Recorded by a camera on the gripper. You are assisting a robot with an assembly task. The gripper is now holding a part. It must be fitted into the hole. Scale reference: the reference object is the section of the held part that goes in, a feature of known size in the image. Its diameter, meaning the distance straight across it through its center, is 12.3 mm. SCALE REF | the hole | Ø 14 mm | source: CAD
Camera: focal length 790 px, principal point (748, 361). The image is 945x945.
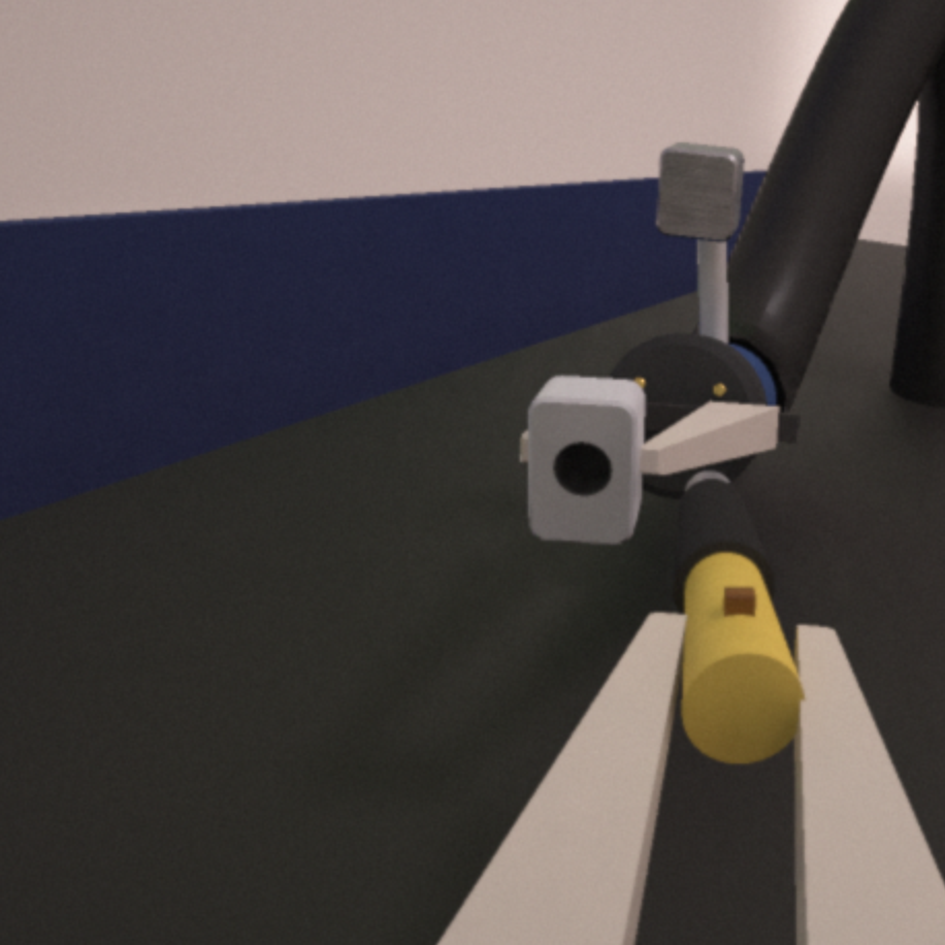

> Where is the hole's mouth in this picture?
(582, 469)

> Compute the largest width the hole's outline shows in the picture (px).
54

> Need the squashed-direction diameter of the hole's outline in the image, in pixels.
48

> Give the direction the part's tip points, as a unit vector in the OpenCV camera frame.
[-0.11, -0.21, 0.97]

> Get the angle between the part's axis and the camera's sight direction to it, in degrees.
22

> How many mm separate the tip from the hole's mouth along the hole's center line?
2.1 mm

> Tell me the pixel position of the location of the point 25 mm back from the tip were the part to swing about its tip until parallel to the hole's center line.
(704, 538)

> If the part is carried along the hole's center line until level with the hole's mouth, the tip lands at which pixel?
(708, 487)

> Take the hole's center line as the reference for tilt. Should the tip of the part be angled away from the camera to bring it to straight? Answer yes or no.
no

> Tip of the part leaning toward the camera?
No

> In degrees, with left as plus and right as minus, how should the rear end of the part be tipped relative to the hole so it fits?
+4°

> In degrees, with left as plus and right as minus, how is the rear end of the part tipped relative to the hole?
-4°
